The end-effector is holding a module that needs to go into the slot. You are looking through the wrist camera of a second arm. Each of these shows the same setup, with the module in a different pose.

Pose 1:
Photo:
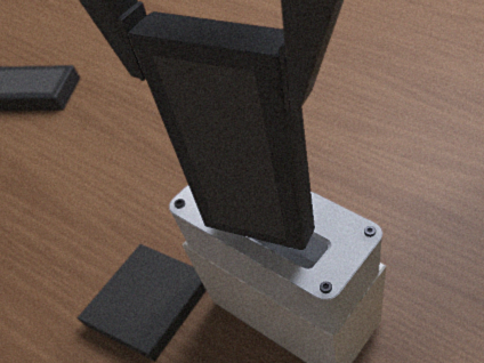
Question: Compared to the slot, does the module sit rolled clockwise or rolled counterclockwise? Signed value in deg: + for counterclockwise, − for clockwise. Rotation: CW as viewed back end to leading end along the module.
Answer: 16
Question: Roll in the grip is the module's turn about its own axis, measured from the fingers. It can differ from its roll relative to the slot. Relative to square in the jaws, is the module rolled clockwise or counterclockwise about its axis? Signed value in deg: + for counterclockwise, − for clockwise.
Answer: 0
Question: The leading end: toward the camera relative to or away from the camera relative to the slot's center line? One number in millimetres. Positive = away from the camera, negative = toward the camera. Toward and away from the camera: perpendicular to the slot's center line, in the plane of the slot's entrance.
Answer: -1
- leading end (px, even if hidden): [259, 226]
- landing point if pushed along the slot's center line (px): [262, 237]

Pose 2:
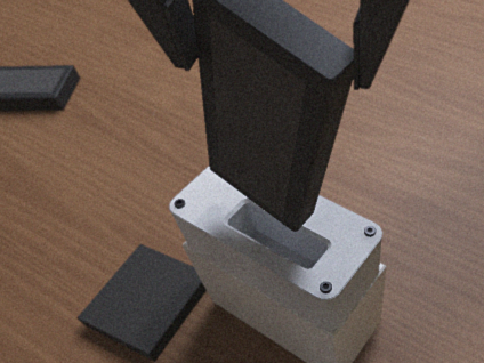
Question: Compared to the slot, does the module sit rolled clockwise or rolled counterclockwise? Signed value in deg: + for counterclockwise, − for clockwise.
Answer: -1
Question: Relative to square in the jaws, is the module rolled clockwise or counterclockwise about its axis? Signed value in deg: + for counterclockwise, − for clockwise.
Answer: -22
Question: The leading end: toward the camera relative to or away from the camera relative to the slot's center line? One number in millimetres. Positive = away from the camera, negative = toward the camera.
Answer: 9
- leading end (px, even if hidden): [261, 190]
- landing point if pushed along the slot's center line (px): [268, 216]

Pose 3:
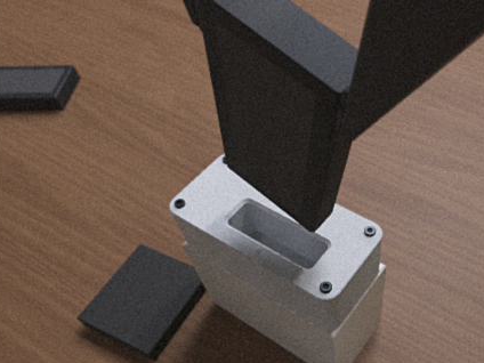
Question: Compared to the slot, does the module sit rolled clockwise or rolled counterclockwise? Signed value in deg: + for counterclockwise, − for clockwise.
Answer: -3
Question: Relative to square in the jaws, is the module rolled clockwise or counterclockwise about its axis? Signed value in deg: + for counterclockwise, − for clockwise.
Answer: 3
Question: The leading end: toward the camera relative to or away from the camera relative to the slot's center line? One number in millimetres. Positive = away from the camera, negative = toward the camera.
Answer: 5
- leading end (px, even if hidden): [279, 188]
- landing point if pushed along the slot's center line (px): [286, 220]

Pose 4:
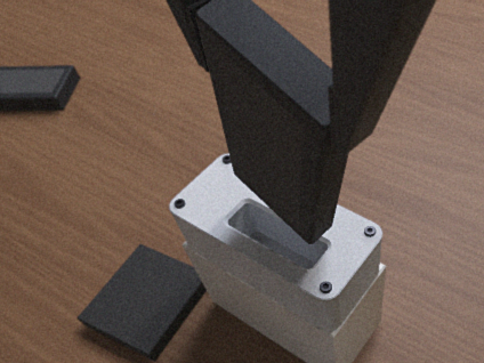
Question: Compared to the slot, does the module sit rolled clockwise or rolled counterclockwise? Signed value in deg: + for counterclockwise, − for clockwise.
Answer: -9
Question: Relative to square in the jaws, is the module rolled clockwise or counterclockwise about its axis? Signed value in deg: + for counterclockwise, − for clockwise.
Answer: -1
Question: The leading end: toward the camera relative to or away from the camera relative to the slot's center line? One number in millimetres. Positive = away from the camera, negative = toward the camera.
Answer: 4
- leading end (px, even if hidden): [282, 198]
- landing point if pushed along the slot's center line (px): [287, 221]

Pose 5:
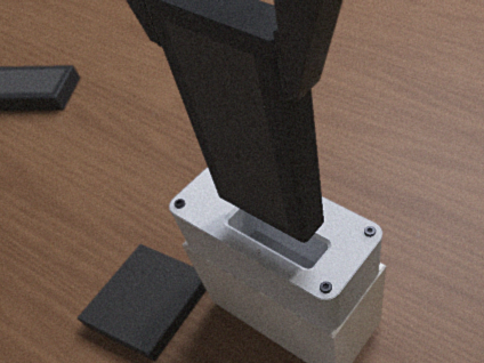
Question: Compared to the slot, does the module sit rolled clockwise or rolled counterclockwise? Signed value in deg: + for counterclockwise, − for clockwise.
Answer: 0
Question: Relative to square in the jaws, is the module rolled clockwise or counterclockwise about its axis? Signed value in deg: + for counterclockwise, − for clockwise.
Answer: 0
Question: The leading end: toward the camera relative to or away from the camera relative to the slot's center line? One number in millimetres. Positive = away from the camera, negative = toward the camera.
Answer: 0
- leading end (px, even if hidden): [270, 208]
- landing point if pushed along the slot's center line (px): [276, 232]

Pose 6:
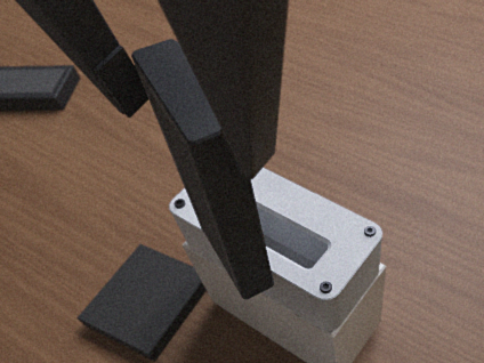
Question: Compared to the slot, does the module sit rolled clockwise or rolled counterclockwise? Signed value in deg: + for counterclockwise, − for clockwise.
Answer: -24
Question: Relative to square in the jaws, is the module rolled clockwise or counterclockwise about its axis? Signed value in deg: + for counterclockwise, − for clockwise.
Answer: -24
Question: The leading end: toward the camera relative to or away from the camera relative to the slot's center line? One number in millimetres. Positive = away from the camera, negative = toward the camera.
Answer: -5
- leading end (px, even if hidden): [235, 253]
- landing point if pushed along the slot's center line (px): [236, 254]

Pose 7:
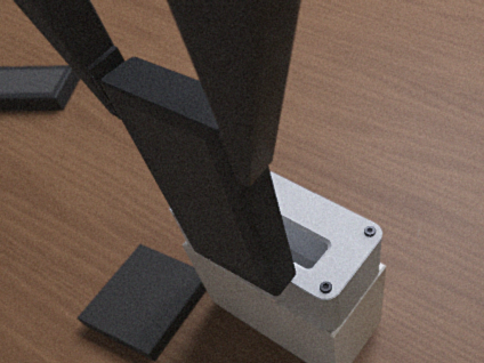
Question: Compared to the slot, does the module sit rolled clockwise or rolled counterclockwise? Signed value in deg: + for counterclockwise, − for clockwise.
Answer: 1
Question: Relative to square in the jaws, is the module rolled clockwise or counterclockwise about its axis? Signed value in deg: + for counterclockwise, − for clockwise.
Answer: 1
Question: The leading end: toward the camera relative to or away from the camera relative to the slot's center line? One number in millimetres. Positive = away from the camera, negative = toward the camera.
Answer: -11
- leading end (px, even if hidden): [244, 261]
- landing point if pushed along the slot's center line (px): [244, 263]

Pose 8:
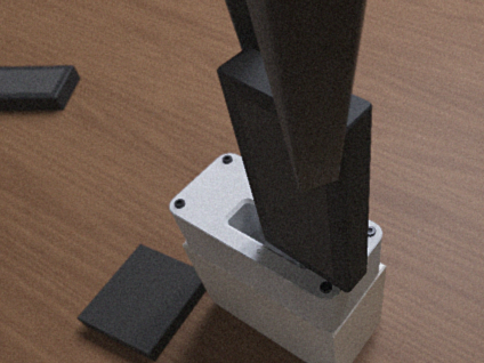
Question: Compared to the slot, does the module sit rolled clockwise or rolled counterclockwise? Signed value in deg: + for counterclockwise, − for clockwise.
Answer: -4
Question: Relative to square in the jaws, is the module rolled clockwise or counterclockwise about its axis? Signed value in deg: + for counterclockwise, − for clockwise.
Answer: 32
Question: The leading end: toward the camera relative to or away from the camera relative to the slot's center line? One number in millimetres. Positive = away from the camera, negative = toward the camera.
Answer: -15
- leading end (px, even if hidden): [314, 254]
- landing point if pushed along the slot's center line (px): [314, 255]
